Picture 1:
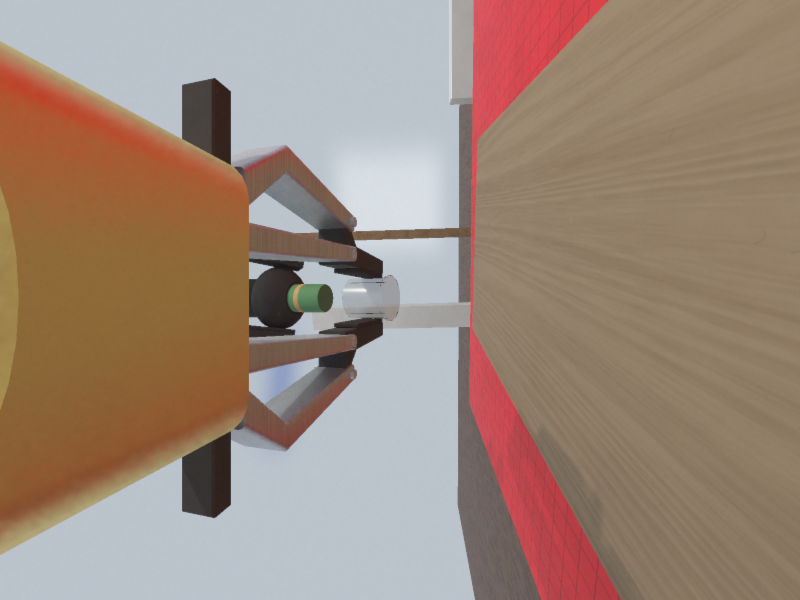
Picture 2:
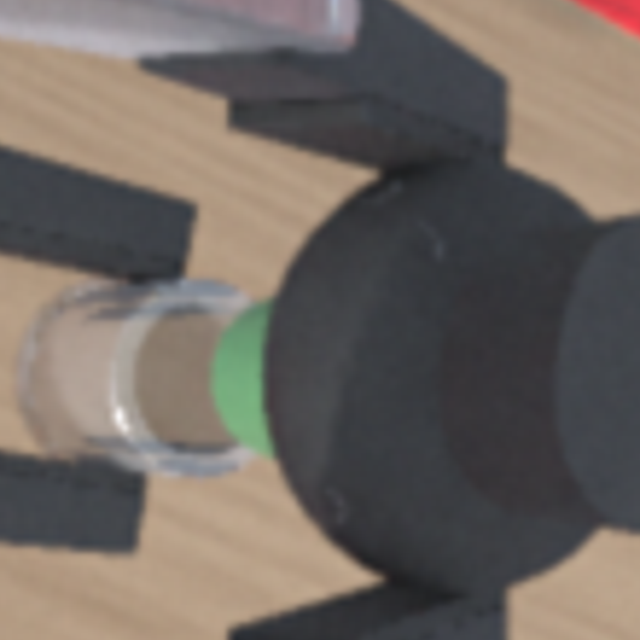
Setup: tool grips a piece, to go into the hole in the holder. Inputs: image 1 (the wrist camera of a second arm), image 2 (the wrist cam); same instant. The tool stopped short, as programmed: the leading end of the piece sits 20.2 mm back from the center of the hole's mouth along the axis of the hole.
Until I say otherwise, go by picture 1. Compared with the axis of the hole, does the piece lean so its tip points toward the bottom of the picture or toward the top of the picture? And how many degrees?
0.0°
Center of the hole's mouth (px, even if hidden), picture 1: (352, 298)
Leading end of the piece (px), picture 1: (325, 298)
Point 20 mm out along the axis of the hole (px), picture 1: (326, 298)
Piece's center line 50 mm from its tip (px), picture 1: (268, 298)
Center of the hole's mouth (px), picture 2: (205, 378)
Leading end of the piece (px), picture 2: (281, 377)
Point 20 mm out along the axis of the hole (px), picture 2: (283, 378)
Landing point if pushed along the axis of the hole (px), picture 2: (203, 377)
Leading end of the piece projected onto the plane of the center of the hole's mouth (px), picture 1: (351, 298)
